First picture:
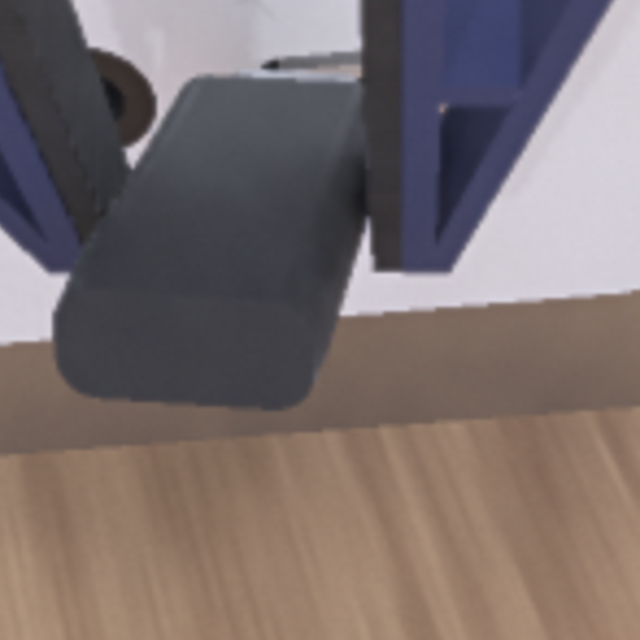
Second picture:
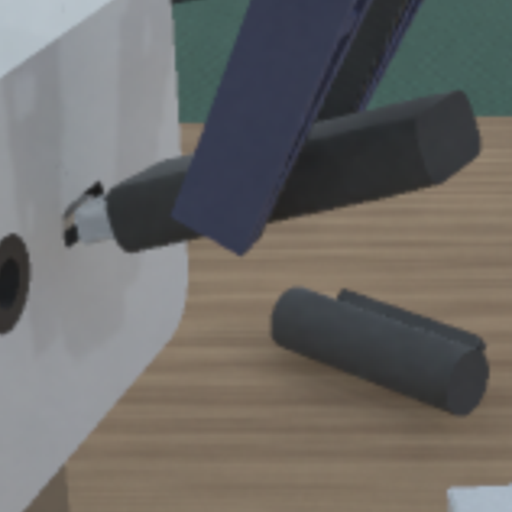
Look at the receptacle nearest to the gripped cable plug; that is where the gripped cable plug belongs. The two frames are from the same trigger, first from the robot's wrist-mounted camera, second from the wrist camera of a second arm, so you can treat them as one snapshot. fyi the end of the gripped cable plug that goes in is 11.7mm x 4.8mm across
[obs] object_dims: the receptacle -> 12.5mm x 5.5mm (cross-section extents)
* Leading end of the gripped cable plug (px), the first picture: (296, 97)
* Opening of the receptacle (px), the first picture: (330, 79)
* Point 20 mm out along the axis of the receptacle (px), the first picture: (325, 231)
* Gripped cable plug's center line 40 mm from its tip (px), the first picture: (207, 295)
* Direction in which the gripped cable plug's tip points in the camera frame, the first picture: [0.10, -0.57, 0.82]
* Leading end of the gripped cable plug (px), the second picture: (100, 216)
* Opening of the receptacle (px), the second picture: (84, 214)
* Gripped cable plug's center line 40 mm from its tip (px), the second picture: (382, 151)
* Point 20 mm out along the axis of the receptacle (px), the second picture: (231, 229)
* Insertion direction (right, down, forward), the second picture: [-0.92, -0.05, 0.39]
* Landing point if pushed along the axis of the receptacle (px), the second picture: (74, 214)
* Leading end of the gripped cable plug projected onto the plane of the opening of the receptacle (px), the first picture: (297, 71)
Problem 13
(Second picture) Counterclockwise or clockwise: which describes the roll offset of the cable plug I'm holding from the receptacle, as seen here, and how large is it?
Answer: Clockwise, 6.4°.
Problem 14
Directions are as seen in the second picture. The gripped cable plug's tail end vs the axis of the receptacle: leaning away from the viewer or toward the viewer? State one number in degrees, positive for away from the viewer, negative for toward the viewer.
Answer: -11.9
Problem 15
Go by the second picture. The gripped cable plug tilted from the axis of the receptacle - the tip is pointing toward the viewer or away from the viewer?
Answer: Away
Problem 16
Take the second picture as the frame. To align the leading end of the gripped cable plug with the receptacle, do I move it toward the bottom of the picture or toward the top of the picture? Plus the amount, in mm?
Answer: Up, 0.1 mm
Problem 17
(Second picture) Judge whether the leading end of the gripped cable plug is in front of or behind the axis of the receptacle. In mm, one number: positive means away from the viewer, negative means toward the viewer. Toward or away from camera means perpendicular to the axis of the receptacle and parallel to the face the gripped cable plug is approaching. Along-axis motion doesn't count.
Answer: -3.0
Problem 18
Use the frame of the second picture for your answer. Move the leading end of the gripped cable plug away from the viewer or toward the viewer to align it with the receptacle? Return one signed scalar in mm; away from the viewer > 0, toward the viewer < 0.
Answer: +3.0
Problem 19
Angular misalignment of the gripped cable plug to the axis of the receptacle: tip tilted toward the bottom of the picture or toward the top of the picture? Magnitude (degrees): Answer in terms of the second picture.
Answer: Down, 15.5°
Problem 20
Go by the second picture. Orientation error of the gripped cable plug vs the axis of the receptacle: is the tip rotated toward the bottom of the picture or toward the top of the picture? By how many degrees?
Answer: Down, 15.5°
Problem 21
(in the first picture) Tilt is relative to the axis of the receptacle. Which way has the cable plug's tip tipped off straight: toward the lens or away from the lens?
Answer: Away from the lens, by 18.0°.
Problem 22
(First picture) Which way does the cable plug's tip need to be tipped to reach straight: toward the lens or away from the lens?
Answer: Toward the lens, by 18.0°.
